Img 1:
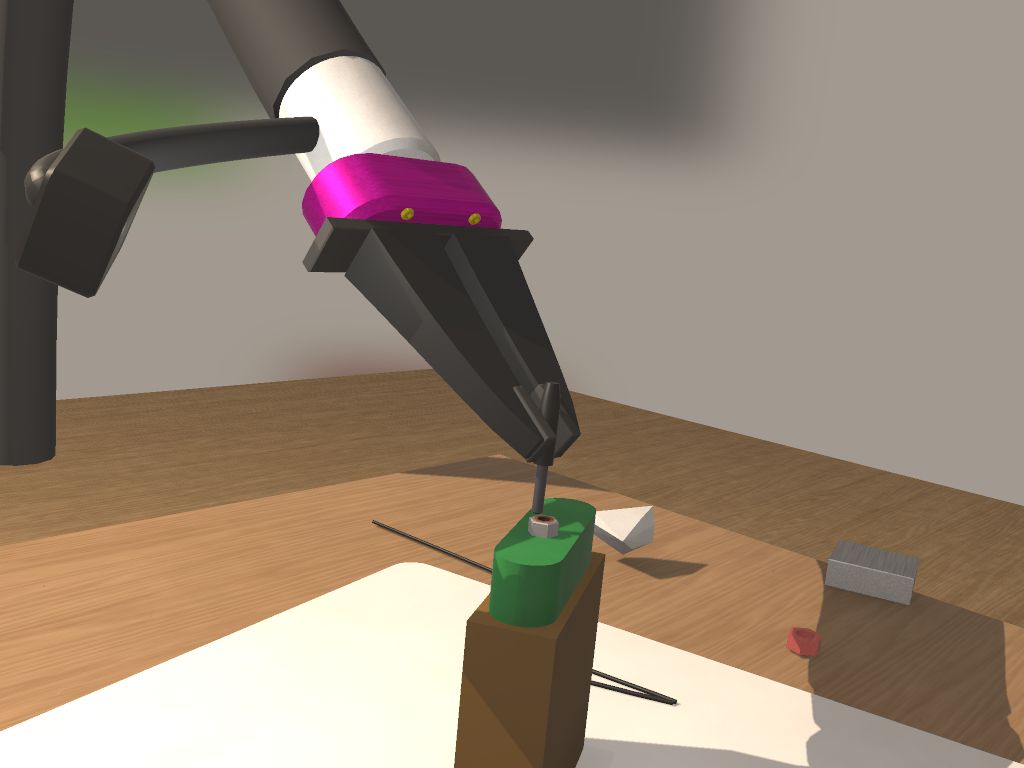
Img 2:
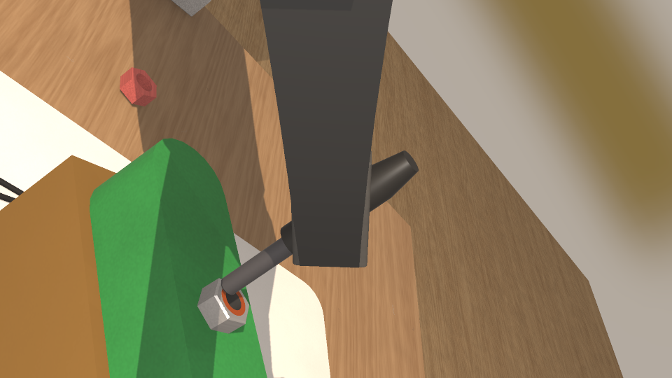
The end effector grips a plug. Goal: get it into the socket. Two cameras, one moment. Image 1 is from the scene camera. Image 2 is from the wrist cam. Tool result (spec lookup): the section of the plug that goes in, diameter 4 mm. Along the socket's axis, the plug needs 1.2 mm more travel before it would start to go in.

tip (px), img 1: (536, 513)
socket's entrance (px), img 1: (544, 519)
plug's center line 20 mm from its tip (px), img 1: (543, 458)
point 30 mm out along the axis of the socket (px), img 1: (552, 436)
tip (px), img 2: (226, 287)
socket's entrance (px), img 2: (233, 300)
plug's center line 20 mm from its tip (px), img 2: (300, 236)
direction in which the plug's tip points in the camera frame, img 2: [-0.77, 0.54, 0.34]
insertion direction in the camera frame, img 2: [-0.78, 0.49, 0.38]
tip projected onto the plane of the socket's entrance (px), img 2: (221, 290)
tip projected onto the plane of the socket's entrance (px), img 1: (536, 516)
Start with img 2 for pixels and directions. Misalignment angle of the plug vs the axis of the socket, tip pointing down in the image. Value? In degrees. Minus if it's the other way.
3
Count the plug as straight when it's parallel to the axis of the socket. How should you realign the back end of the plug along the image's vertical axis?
Tilt it down
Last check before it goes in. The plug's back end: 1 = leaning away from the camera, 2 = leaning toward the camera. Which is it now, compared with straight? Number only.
1
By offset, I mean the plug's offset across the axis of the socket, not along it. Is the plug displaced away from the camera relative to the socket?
No
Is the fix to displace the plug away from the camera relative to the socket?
Yes
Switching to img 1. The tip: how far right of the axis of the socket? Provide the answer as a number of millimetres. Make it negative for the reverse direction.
-2.7
